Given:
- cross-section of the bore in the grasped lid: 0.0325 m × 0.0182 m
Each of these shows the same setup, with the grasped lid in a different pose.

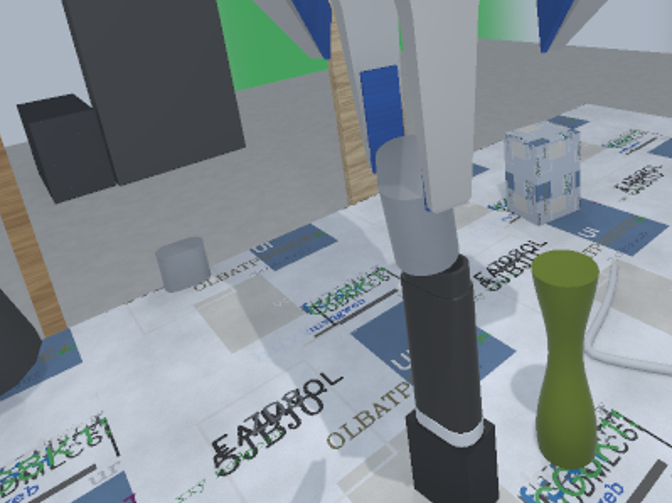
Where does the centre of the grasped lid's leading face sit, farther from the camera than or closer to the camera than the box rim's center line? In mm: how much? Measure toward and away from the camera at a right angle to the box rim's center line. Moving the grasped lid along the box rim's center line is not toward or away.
17.7 mm closer

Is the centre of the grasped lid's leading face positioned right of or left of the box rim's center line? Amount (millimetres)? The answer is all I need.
2.9 mm left

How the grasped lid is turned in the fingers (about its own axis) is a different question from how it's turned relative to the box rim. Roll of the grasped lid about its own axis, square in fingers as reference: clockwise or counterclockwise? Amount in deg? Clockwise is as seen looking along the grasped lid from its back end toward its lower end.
26° clockwise

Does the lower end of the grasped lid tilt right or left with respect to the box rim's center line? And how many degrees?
4° right

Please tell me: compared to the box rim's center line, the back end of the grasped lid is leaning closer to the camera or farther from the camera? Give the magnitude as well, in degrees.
13° closer
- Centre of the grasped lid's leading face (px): (424, 237)
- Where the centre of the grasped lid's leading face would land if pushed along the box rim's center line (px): (428, 284)
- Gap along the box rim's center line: 19.9 mm

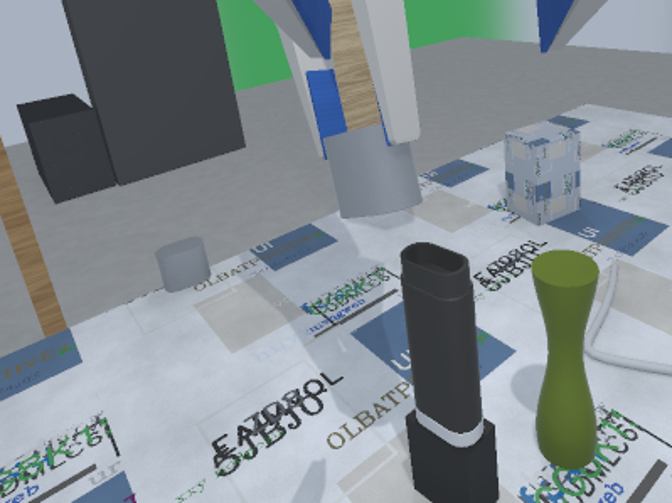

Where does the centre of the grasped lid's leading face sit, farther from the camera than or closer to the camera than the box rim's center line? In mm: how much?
3.7 mm farther

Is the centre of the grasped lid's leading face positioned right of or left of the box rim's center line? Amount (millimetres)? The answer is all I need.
18.9 mm left

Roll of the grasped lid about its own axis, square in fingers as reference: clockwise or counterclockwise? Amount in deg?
1° counterclockwise

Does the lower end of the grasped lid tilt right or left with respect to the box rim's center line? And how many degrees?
7° right

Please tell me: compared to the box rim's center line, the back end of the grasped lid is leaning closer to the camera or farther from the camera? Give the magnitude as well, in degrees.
20° farther
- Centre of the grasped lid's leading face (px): (381, 209)
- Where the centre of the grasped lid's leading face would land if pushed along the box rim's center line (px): (387, 258)
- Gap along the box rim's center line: 22.5 mm

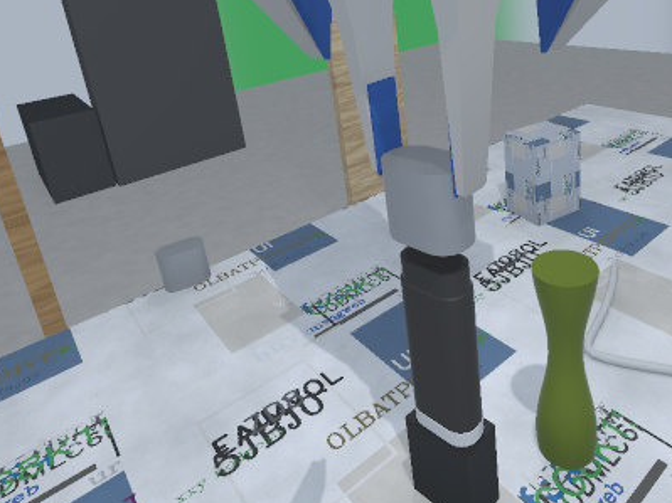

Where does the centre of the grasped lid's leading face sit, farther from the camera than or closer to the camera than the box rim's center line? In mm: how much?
0.0 mm

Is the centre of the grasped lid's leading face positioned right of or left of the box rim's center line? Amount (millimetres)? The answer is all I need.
0.0 mm

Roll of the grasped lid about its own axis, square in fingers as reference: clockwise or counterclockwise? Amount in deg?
0°

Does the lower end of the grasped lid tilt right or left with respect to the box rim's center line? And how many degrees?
0°

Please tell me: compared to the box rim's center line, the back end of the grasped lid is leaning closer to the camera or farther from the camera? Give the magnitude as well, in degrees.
0°
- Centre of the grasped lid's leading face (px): (431, 235)
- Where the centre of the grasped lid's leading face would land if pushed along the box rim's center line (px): (433, 257)
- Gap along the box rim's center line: 10.4 mm

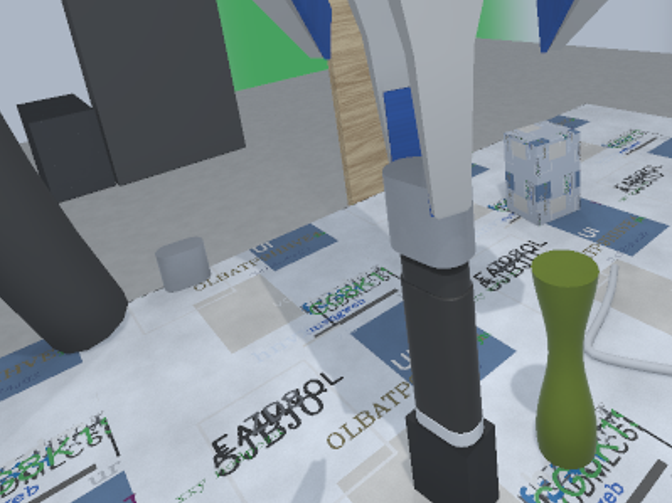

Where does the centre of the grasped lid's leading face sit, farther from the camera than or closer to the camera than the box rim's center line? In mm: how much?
0.2 mm farther

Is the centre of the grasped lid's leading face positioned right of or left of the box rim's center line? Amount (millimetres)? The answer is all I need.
0.2 mm left

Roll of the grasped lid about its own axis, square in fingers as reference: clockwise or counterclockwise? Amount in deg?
26° counterclockwise

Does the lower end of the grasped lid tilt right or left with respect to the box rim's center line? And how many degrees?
0°

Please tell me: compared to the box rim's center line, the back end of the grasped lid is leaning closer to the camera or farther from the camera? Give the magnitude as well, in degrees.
0°
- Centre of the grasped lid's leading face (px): (432, 246)
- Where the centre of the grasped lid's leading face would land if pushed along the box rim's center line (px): (433, 257)
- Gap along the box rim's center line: 5.2 mm

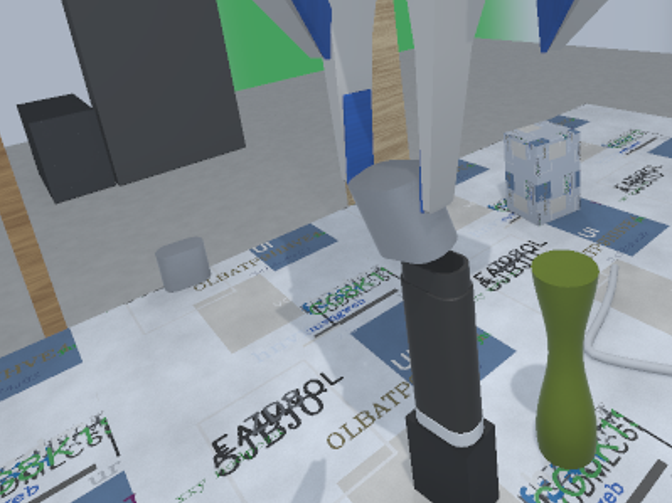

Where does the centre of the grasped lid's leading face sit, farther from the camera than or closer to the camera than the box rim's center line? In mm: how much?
2.4 mm farther

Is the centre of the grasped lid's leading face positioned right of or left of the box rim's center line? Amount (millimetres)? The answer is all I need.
6.0 mm left

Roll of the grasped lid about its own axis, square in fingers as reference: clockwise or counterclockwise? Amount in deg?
2° counterclockwise

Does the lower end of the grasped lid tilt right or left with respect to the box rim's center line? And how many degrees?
16° right

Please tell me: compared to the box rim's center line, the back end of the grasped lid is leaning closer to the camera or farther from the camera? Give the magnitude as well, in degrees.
1° farther
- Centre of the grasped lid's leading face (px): (417, 244)
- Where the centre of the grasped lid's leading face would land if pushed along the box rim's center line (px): (418, 256)
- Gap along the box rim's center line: 5.8 mm

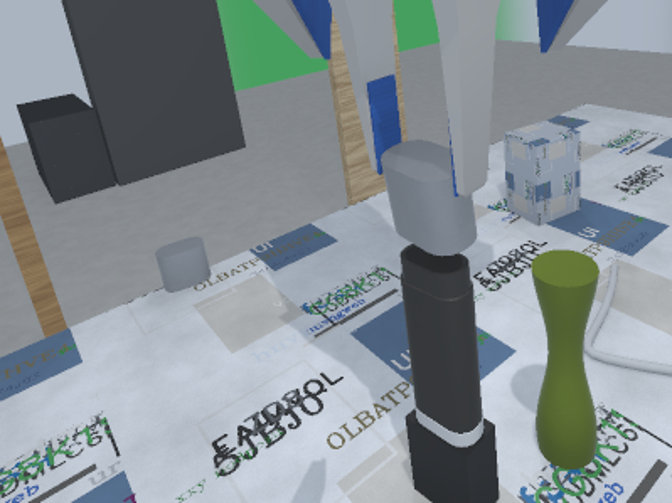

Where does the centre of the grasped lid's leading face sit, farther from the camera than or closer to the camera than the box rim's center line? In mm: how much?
1.7 mm farther

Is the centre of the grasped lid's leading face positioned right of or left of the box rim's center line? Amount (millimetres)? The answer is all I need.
1.6 mm right

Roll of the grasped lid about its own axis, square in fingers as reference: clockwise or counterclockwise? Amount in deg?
8° clockwise

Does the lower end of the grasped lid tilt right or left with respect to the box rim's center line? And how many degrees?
4° right

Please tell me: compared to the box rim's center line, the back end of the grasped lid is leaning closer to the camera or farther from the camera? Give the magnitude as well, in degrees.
7° closer
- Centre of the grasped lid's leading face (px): (435, 230)
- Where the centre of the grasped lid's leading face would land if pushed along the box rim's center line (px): (437, 255)
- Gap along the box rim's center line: 11.7 mm
